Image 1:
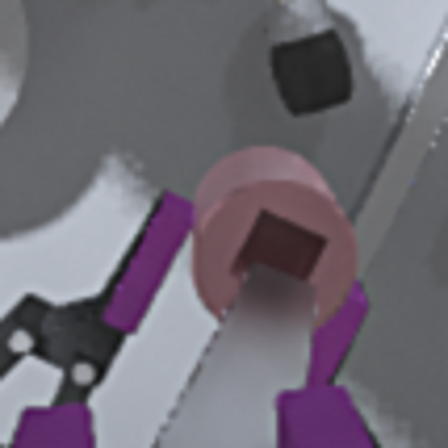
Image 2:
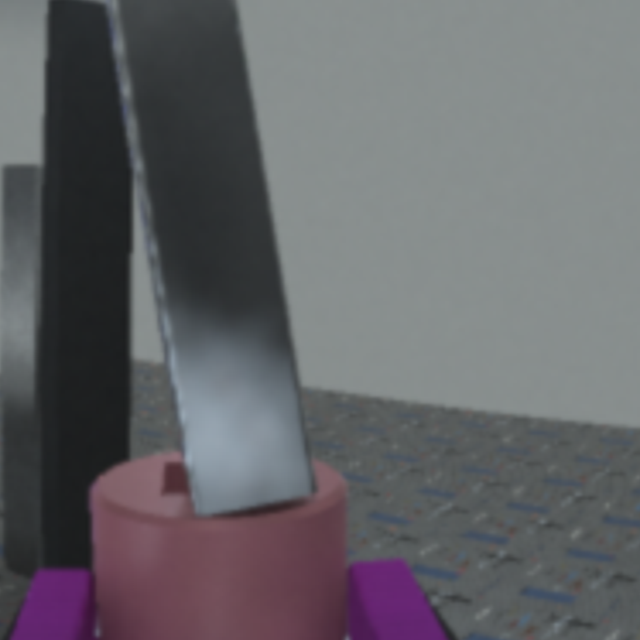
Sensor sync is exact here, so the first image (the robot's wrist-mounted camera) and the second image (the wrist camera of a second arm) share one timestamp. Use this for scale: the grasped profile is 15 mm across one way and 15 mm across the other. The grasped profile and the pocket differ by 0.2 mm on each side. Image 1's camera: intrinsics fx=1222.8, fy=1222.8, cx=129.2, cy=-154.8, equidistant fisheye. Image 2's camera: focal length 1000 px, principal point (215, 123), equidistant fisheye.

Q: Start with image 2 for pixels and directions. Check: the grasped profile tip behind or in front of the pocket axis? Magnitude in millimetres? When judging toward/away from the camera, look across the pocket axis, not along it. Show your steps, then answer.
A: Image 2: leading end at (249, 488), pocket at (219, 476)
Image 1: leading end at (272, 307), pocket at (278, 256)
Let g be the gap along the axis, d the offset away from image 2's camera, and s the offset to the right in image 2
s ≈ 3.9 mm
In image 2 it looks -1.6 mm out along the axis: 0.96 g + 0.29 d = -1.6
In image 1 it looks 9.7 mm out along the axis: 0.23 g - 0.7 d + 0.68 s = 9.7
Solving: g = 1.3 mm, d = -9.7 mm
Final answer: In front, 9.7 mm

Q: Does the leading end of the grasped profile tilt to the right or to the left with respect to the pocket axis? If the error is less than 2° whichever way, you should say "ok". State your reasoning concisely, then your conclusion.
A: Leading end at (249, 488)
50 mm back along its center line: (183, 94)
If it were straight, that would be at (240, 88)
The difference has a component of 56.8 px to the left
At about 8.16 px/mm, that's 56.8 / 8.16 = 7.0 mm
Its rear end leans asin(7.0 / 50) = 8° that way, so its leading end points to the right
Final answer: Right

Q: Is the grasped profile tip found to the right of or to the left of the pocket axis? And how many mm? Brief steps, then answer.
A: Leading end at (249, 488), pocket at (219, 476)
Gap along the axis ≈ 1.3 mm
Pushed straight in, it lands at (249, 498)
Its miss has a component of 29.7 px to the right
Scale that way ≈ 7.7 px/mm
Offset = 29.7 / 7.7 = 3.9 mm
Final answer: Right, 3.9 mm
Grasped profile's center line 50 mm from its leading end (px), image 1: (252, 364)
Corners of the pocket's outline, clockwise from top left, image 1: (261, 207), (329, 239), (294, 305), (227, 273)
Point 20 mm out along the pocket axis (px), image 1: (285, 279)
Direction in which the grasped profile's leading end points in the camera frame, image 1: [0.18, 0.18, 0.97]
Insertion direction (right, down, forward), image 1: [0.06, 0.12, 0.99]
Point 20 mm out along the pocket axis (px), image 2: (216, 332)
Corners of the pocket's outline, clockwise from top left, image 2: (164, 462), (272, 459), (281, 491), (160, 495)
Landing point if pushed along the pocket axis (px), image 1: (271, 305)

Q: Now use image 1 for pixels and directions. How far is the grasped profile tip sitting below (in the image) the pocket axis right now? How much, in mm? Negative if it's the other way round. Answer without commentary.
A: 10.4

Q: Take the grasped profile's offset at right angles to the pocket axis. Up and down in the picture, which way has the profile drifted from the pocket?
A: Down
